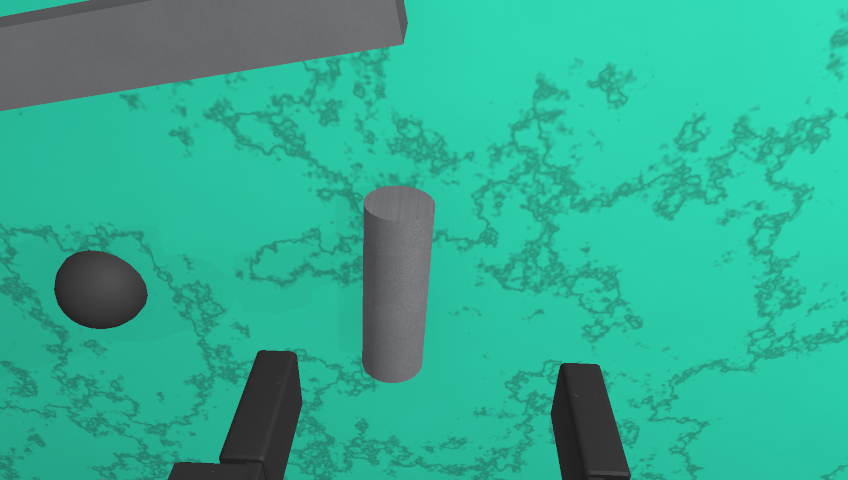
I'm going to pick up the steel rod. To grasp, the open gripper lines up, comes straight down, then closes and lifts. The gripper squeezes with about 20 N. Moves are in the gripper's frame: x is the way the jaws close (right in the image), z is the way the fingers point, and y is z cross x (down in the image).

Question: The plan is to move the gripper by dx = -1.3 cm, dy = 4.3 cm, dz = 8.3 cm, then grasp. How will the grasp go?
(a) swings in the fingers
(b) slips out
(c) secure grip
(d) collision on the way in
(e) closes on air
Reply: c

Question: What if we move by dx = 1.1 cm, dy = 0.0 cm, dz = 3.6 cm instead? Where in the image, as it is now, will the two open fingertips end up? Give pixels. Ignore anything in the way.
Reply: (363, 288) and (575, 297)

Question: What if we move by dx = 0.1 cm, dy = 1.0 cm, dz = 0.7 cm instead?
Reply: (311, 386) and (547, 396)

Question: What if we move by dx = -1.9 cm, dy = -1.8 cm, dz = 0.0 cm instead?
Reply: (208, 317) and (480, 328)

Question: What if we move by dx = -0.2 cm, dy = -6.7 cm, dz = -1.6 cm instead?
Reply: (233, 145) and (621, 159)
